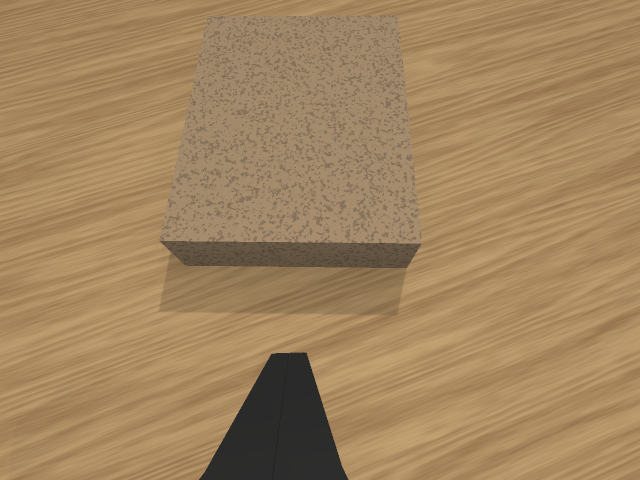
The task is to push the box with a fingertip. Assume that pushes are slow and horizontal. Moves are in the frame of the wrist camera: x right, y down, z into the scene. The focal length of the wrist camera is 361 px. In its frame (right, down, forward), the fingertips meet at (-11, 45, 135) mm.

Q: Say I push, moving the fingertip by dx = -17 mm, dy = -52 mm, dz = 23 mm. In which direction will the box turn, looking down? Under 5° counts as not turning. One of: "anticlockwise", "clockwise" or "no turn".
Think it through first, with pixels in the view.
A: The push goes from (289, 360) to (254, 224).
In the view, it goes mostly up.
The center of mass is at (299, 131). Projected to the push's height, it's at (299, 140).
The push's line passes left of the center of mass.
Pushing up, left of the center of mass, turns it clockwise.
Answer: clockwise

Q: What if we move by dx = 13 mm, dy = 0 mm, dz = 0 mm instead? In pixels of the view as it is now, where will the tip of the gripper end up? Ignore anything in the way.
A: (324, 360)

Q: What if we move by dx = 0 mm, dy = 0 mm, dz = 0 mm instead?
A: (288, 360)
